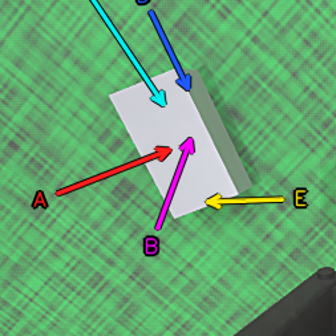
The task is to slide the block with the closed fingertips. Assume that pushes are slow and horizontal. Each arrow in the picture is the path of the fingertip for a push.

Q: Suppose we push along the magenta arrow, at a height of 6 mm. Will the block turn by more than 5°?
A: Yes.
